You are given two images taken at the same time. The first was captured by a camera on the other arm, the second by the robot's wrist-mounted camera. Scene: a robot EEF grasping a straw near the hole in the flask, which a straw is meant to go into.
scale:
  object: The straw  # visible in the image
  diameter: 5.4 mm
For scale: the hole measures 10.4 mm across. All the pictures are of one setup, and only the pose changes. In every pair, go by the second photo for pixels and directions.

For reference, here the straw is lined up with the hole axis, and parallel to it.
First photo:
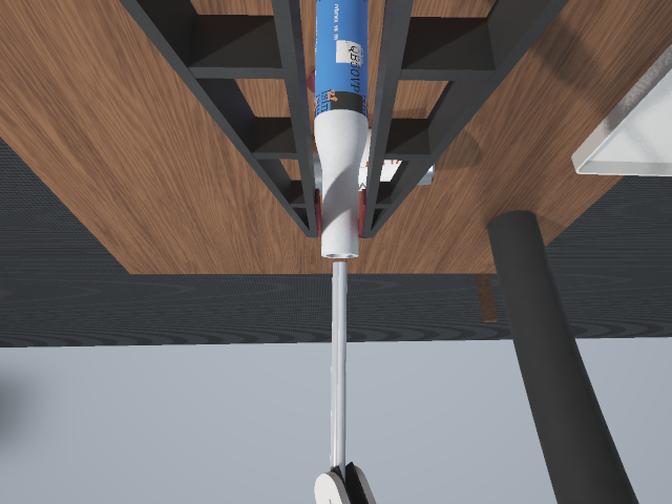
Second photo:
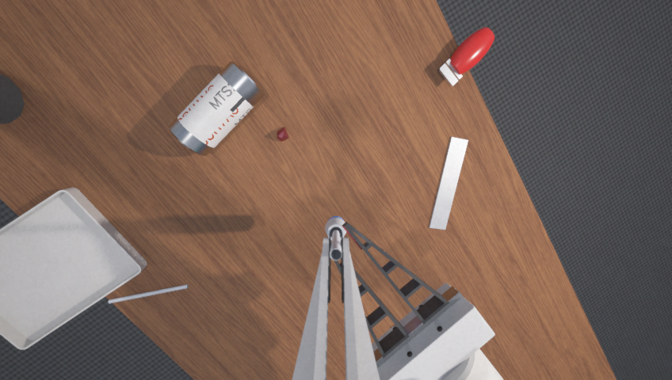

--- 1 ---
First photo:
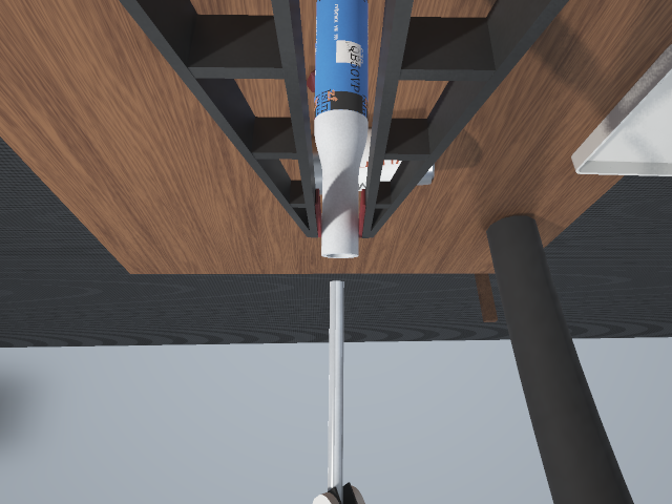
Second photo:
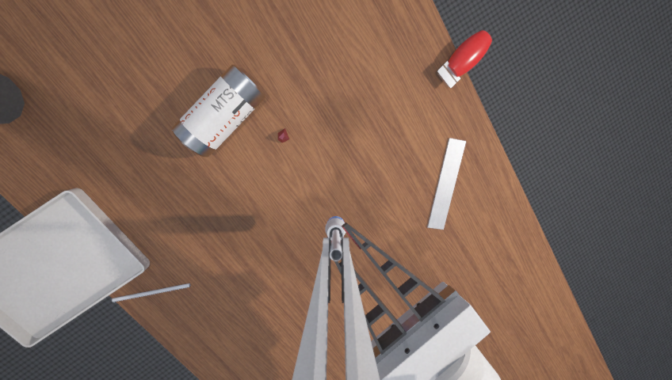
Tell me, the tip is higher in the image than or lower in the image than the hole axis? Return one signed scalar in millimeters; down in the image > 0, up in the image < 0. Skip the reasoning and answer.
-1.5
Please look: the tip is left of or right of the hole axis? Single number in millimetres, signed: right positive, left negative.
+0.1
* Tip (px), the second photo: (335, 232)
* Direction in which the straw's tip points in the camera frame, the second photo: [0.00, 0.05, 1.00]

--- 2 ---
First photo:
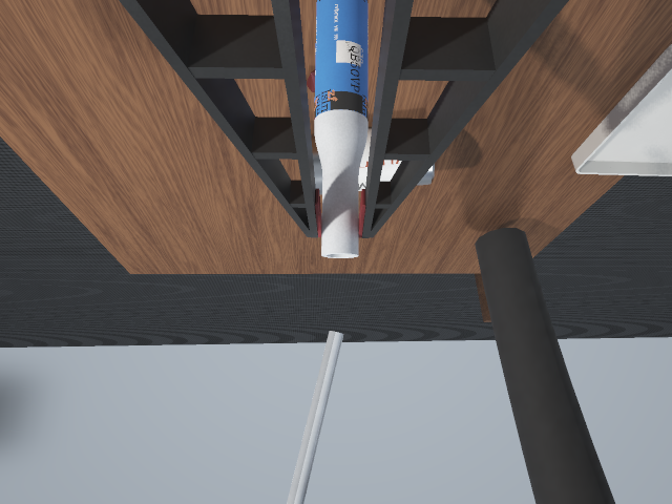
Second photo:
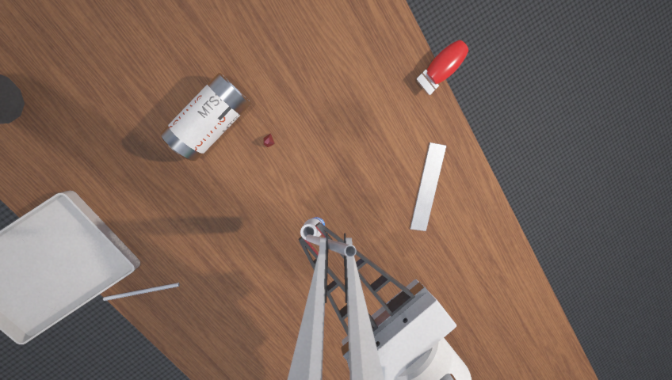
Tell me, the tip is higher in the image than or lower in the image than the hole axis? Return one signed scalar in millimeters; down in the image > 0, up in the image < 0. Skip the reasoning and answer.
+2.5
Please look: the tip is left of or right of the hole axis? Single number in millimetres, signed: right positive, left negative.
+3.2
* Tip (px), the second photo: (309, 238)
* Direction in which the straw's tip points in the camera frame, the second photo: [-0.26, 0.10, 0.96]
